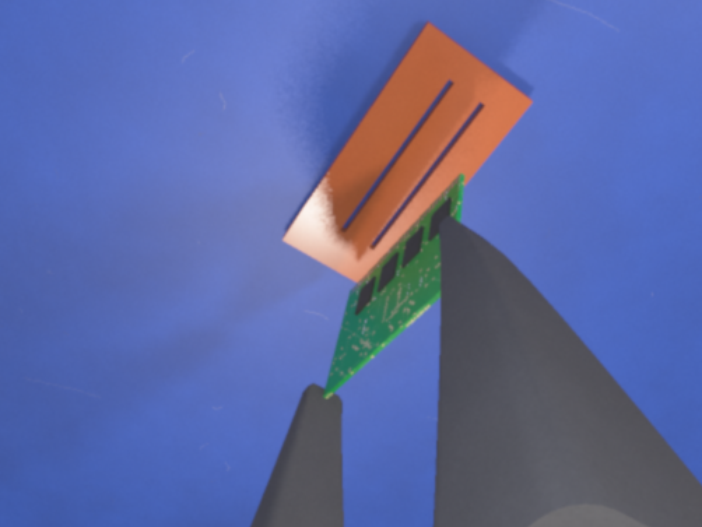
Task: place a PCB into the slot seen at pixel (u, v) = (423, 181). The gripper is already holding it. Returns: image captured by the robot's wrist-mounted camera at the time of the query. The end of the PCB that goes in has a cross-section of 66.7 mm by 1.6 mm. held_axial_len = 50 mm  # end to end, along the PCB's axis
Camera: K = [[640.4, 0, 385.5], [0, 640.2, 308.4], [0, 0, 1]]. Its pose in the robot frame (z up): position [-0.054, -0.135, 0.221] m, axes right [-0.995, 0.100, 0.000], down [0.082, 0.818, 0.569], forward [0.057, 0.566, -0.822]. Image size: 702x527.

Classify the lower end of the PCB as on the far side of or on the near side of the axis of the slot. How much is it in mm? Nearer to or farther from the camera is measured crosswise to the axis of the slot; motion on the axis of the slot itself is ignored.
10.9 mm to the far side
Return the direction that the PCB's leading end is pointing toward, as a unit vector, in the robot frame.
[-0.15, -0.17, -0.97]
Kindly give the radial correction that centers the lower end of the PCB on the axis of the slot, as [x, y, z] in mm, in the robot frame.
[-9.0, -10.8, 0.0]
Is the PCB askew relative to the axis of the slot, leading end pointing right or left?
right
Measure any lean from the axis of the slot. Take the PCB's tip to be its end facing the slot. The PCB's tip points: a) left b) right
b
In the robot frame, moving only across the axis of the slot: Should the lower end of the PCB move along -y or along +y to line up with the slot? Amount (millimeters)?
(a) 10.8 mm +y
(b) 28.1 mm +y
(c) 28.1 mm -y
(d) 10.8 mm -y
d
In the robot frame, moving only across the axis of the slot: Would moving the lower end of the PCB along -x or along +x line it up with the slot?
-x
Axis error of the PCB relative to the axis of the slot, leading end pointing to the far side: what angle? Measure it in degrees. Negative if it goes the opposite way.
-10
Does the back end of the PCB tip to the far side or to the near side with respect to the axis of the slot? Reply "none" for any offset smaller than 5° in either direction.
far side
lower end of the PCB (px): (401, 238)
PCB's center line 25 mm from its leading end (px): (392, 288)
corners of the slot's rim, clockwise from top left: (478, 103), (483, 107), (374, 249), (369, 246)
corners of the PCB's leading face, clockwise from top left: (458, 174), (462, 177), (355, 290), (351, 288)
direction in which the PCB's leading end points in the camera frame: [0.14, -0.71, 0.69]
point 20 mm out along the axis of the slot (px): (426, 205)
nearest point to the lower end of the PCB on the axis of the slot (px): (426, 207)
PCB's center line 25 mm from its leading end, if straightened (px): (403, 276)
